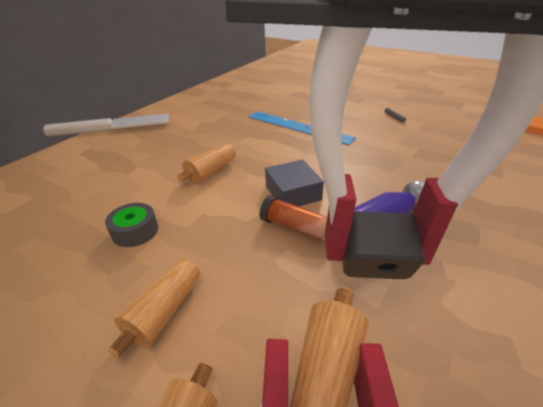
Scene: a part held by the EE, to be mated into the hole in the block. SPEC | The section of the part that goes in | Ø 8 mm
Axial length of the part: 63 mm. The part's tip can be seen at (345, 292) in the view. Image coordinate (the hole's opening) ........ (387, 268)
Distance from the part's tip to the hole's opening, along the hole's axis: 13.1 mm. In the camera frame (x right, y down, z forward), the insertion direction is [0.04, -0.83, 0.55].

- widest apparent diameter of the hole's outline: 19 px
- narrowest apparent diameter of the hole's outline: 8 px
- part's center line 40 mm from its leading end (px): (322, 385)
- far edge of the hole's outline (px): (387, 271)
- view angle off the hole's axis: 66°
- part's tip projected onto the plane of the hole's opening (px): (343, 264)
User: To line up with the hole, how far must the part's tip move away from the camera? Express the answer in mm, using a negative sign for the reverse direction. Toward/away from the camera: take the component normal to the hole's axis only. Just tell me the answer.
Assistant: 7.3
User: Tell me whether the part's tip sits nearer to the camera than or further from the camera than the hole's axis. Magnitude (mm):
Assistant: nearer, 7.3 mm
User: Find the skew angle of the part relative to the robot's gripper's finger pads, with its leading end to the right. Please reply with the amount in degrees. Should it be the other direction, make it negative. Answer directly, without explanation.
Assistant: 17
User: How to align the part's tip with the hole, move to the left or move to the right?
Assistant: right
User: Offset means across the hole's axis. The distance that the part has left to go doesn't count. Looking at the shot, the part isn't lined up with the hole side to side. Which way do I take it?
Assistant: Right
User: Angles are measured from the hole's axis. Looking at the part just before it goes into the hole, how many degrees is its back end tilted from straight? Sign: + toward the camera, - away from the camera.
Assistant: +16°
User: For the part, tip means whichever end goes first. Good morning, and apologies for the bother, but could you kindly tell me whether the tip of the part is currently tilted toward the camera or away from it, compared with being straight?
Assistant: Away
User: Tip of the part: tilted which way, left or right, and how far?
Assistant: 13° to the right
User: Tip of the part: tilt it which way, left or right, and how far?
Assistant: 13° to the left
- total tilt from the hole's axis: 21°
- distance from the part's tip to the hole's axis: 20.8 mm
